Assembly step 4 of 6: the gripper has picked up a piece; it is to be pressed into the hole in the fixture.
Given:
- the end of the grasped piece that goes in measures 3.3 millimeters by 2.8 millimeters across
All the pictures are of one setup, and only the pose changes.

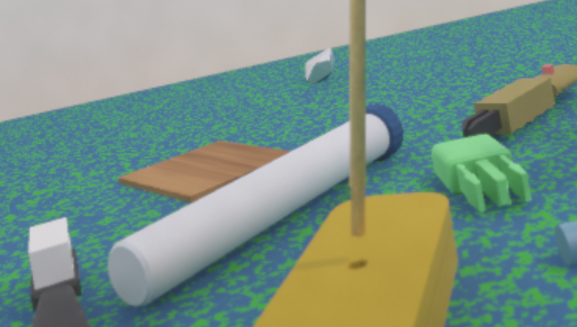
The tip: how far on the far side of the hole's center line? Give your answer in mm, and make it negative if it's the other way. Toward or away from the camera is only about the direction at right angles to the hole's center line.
1.8
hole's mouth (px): (357, 263)
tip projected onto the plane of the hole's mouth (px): (362, 258)

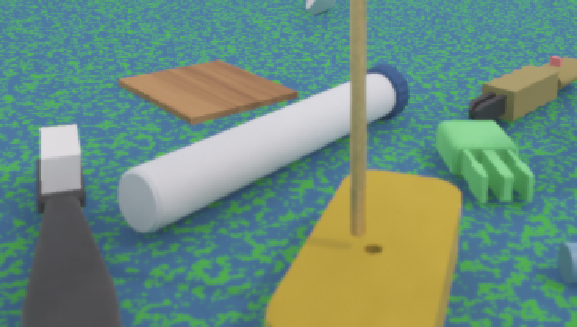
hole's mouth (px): (373, 248)
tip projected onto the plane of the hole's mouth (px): (357, 247)
